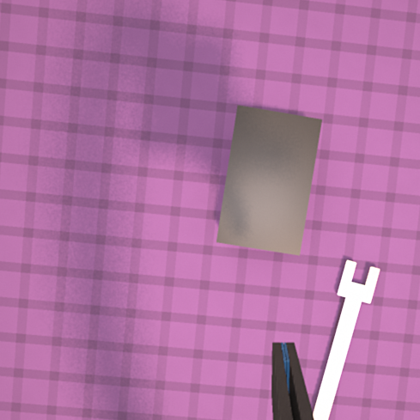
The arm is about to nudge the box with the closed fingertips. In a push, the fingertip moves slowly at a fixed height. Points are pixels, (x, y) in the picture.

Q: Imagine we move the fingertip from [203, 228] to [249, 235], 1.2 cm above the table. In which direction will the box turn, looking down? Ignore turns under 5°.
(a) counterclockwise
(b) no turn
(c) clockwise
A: a
